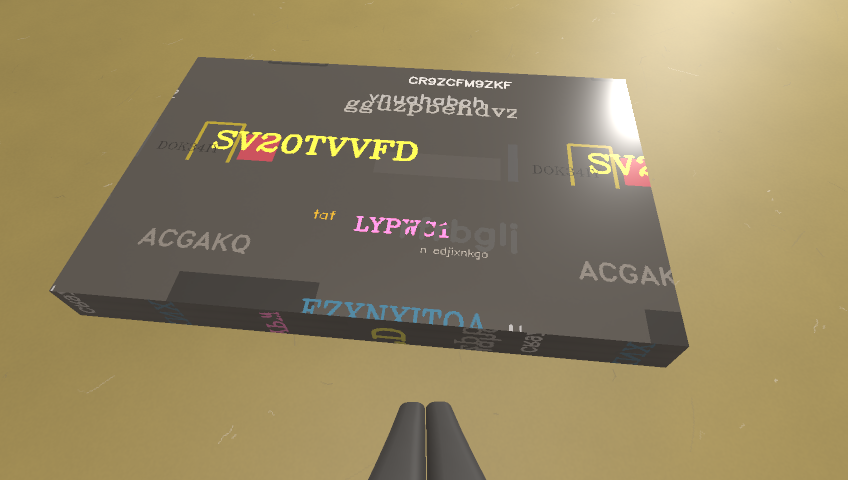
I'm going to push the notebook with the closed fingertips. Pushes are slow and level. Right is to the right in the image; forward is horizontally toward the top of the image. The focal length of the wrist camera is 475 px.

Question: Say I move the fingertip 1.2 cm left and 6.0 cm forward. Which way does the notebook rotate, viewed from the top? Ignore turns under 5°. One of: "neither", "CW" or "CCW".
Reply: neither

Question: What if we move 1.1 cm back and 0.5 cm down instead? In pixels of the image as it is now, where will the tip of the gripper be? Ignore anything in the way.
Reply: (425, 475)

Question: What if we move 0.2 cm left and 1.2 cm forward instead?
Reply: (417, 362)

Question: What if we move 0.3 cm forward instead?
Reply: (425, 401)
